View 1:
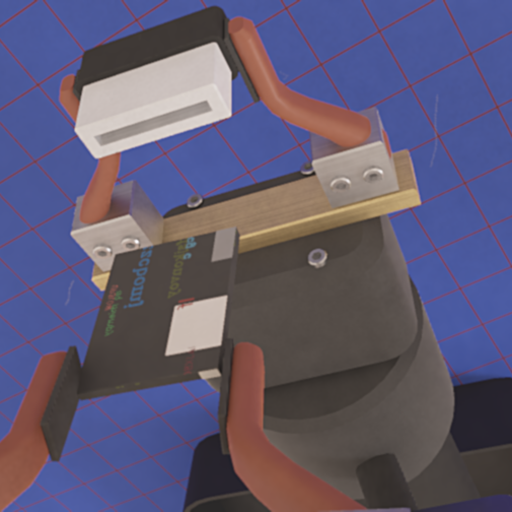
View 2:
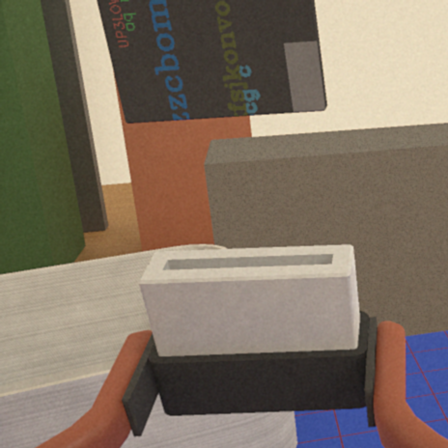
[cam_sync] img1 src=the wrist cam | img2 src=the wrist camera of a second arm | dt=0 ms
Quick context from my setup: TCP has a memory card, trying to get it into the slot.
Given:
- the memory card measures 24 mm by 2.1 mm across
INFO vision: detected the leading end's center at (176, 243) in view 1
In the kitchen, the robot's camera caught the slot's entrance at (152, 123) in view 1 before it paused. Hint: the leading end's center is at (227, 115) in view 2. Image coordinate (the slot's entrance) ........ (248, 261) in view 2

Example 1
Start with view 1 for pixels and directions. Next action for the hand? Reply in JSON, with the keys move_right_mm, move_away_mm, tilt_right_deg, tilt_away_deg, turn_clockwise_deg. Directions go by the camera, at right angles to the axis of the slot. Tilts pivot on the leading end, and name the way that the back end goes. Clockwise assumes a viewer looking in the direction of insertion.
{"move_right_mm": -6.4, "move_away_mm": -5.5, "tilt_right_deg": 6, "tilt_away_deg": 6, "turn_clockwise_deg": -2}
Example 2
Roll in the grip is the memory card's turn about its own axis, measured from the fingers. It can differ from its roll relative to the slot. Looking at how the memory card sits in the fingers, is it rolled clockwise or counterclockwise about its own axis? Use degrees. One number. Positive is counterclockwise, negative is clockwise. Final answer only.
15
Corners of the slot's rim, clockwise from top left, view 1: (93, 136), (206, 99), (213, 110), (100, 146)
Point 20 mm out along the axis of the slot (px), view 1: (144, 195)
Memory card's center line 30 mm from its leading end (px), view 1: (149, 374)
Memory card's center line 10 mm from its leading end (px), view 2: (212, 30)
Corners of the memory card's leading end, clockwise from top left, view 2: (126, 124), (132, 119), (327, 107), (325, 111)
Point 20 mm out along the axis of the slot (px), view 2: (226, 136)
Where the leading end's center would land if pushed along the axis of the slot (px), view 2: (258, 292)
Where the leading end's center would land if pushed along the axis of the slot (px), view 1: (183, 148)
